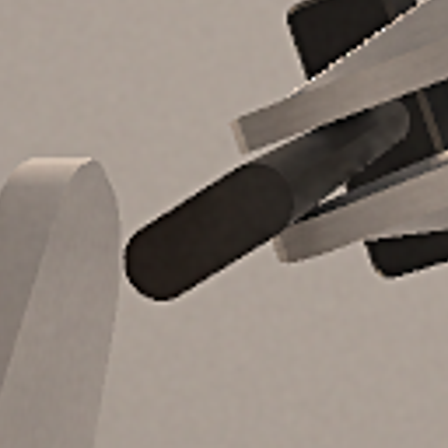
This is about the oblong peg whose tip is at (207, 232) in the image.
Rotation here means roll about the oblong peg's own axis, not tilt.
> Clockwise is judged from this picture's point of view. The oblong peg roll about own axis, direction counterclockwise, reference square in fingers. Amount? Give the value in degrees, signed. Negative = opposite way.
+12

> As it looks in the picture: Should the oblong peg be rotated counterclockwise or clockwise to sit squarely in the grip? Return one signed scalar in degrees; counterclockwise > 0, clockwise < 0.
-12
